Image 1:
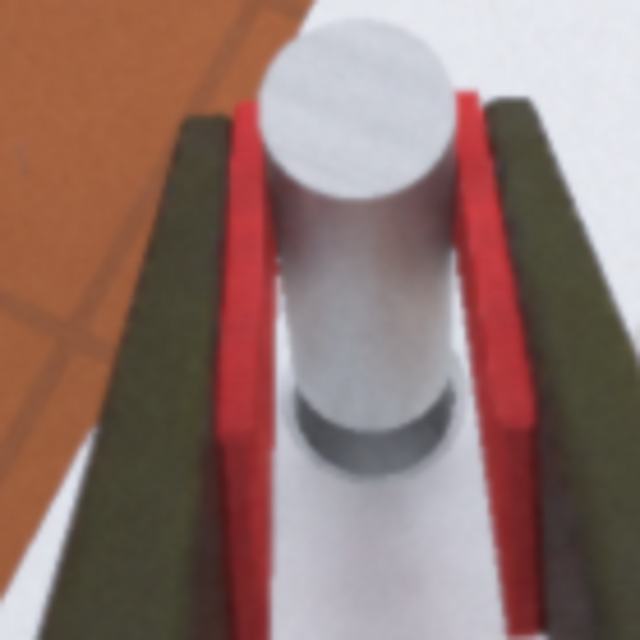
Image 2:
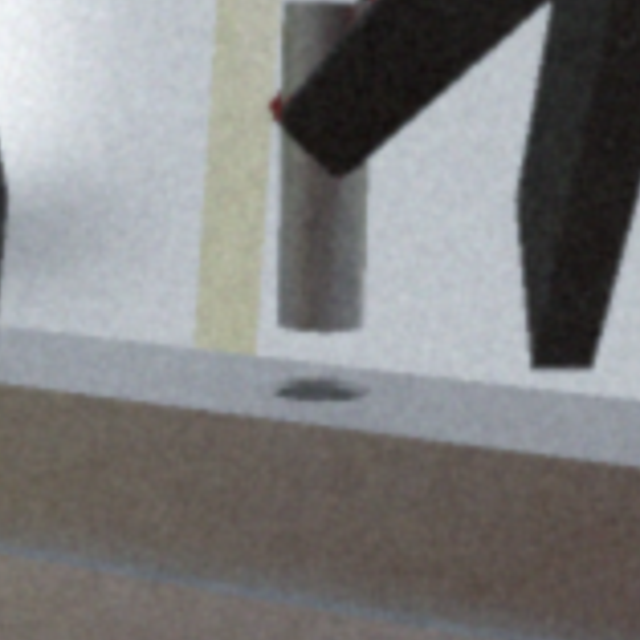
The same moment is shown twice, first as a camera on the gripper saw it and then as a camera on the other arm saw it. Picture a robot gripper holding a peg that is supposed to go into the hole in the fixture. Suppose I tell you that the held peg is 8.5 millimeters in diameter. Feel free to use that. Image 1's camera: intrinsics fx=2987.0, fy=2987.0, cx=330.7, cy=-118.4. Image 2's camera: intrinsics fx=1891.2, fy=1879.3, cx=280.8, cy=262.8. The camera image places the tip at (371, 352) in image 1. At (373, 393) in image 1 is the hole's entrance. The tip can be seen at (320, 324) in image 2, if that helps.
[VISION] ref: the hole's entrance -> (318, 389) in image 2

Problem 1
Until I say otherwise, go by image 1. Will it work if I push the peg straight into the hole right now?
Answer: Yes. It's lined up and straight, so push it straight in.
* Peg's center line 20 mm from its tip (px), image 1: (363, 205)
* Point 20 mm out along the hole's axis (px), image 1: (368, 256)
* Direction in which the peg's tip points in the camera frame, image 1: [0.03, 0.48, 0.88]
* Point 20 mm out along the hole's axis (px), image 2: (323, 185)
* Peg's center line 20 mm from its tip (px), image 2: (325, 118)
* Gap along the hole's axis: 6 mm
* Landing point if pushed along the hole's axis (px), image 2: (318, 389)
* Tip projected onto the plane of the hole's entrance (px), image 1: (373, 393)
